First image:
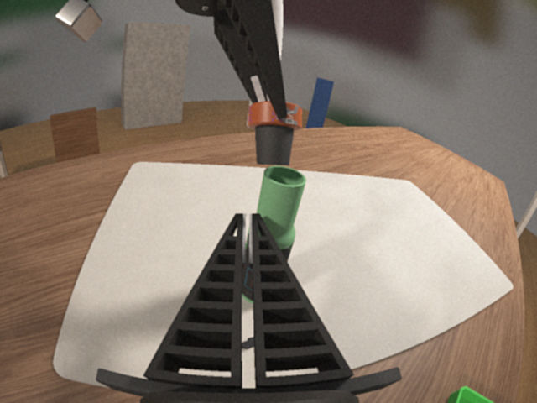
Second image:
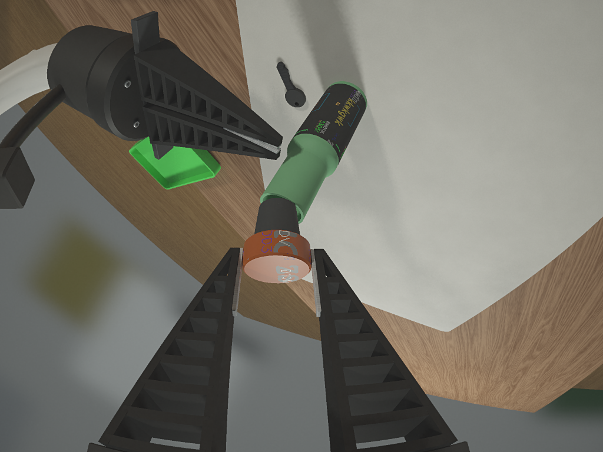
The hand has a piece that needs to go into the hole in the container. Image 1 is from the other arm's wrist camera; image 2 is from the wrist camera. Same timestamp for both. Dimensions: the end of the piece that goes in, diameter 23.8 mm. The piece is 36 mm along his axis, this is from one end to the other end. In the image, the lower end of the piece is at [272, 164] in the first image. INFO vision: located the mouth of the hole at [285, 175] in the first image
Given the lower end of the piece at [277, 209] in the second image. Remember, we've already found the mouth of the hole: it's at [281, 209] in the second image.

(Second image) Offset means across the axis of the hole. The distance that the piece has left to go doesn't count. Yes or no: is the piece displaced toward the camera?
Yes
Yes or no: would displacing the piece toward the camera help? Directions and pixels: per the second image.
No
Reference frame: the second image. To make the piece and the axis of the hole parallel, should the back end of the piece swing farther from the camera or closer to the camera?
Farther
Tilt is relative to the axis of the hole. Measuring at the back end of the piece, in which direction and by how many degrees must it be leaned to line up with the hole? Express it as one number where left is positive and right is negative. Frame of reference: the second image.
+23°
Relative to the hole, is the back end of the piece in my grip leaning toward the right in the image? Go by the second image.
Yes
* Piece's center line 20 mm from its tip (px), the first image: [274, 132]
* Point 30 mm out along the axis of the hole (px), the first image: [295, 130]
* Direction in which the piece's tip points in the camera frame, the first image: [-0.04, 0.99, 0.11]
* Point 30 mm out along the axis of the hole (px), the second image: [257, 252]
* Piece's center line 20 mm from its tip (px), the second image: [277, 241]
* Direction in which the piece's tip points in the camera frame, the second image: [-0.03, -0.84, 0.55]
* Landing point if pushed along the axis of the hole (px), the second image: [282, 200]
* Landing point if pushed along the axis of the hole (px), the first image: [271, 173]
